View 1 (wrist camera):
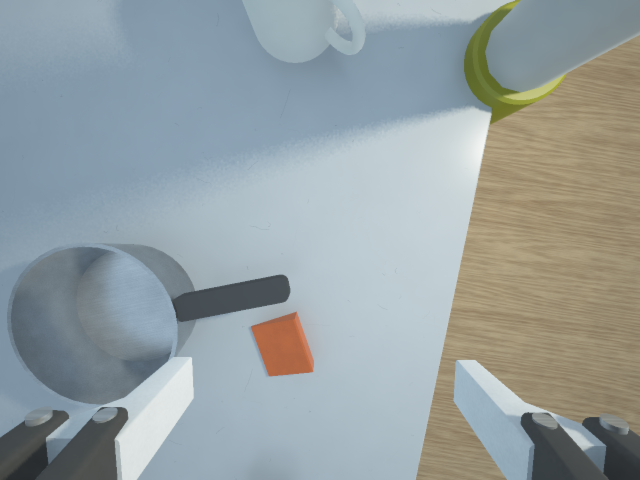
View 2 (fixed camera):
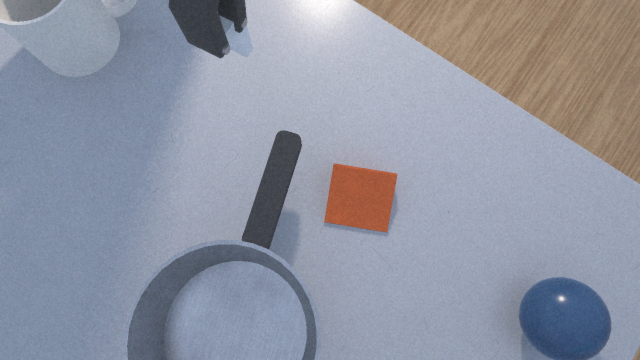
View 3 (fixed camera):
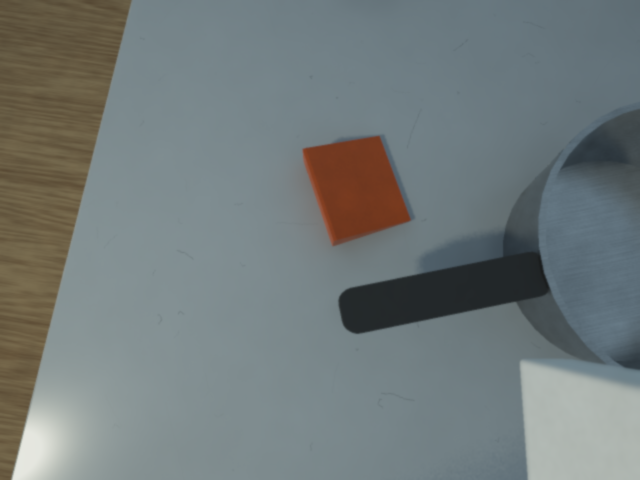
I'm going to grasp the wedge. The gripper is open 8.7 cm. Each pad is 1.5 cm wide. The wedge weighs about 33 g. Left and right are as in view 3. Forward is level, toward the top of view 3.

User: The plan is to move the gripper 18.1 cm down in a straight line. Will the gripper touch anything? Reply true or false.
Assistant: true
